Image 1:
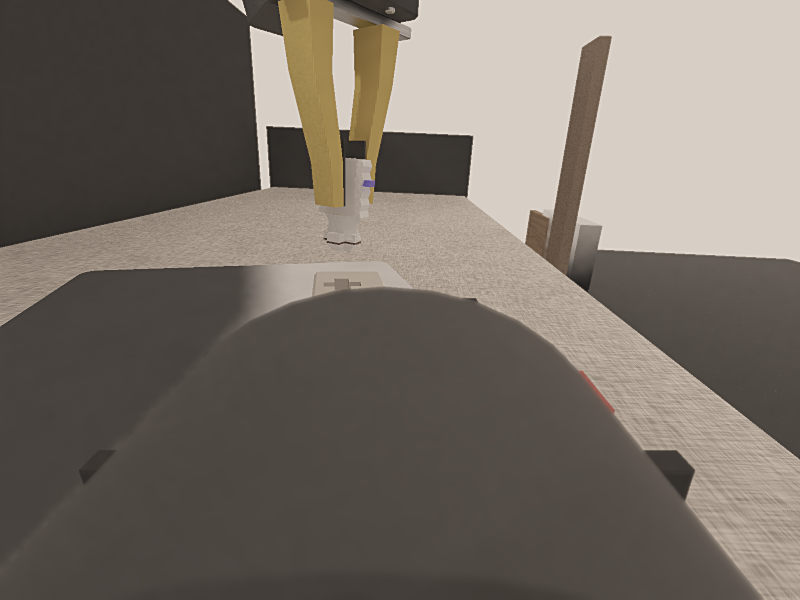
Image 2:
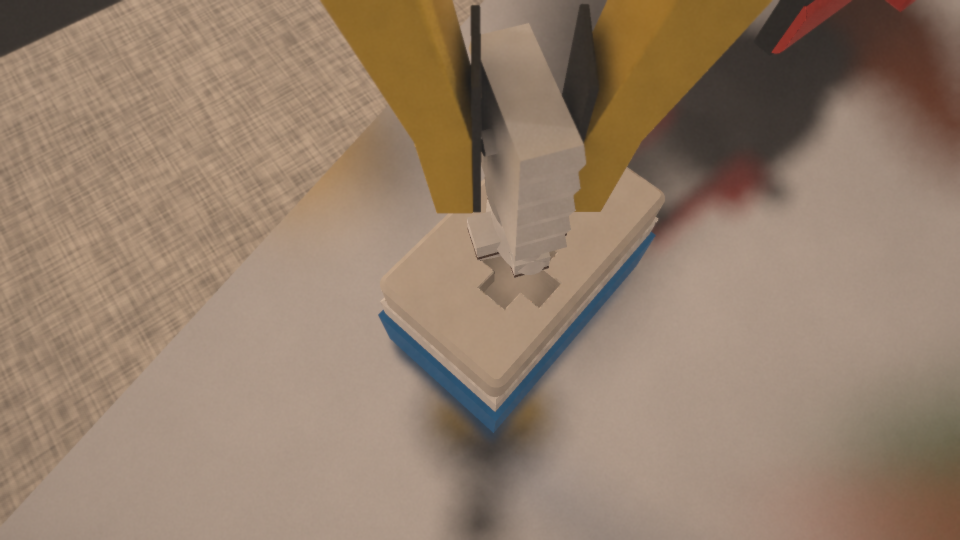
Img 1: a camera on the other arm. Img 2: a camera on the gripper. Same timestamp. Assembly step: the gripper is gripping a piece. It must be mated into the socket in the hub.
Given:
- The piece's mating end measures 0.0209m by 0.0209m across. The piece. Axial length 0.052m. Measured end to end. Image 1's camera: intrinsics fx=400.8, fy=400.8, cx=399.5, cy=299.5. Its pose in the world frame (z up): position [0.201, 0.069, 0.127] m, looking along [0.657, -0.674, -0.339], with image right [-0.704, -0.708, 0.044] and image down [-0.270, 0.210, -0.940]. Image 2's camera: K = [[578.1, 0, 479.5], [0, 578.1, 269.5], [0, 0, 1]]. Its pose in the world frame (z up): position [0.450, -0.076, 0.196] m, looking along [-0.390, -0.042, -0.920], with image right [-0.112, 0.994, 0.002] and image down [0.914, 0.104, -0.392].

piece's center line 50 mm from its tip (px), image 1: (345, 160)
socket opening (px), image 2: (518, 269)
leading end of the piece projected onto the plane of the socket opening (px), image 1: (342, 282)
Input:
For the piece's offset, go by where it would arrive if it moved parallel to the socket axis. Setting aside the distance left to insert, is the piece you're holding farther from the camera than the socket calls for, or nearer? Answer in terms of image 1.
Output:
Farther
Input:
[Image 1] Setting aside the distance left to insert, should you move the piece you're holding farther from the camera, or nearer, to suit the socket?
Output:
Nearer
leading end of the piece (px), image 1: (341, 249)
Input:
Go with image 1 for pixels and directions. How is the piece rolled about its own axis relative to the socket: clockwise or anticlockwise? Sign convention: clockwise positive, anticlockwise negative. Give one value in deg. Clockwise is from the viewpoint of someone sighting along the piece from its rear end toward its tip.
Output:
32
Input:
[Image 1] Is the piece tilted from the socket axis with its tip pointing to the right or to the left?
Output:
left
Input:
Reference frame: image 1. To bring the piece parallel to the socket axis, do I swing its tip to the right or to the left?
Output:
right
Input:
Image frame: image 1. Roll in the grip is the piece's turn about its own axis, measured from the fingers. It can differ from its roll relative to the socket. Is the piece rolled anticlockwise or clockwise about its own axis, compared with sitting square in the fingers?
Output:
anticlockwise
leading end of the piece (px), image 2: (516, 242)
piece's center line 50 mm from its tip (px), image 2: (524, 94)
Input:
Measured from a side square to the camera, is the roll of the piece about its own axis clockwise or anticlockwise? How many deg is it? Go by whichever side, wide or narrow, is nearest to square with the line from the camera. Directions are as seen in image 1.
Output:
clockwise, 30°
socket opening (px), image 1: (341, 283)
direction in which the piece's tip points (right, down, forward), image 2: [0.03, 0.42, 0.91]
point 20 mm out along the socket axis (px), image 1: (341, 251)
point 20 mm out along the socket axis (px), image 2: (523, 236)
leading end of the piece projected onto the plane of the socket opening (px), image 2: (511, 276)
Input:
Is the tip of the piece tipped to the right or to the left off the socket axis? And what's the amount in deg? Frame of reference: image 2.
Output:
right, 2°
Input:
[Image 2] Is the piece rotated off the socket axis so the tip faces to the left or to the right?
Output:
right
